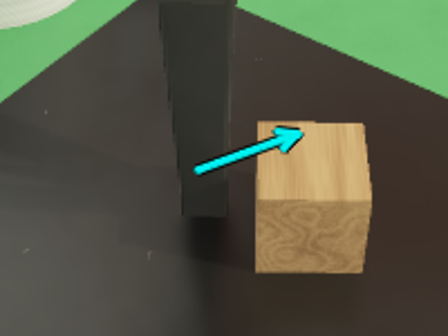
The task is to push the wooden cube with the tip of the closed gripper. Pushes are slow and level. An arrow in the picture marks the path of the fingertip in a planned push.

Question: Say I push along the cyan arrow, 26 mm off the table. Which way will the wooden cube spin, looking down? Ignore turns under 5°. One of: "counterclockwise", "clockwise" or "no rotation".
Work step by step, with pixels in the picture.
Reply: The push goes from (198, 170) to (297, 133).
In the picture, it goes mostly right.
The center of mass is at (309, 197). Projected to the push's height, it's at (311, 177).
The push's line passes above the center of mass.
Pushing right, above the center of mass, turns it clockwise.
Answer: clockwise
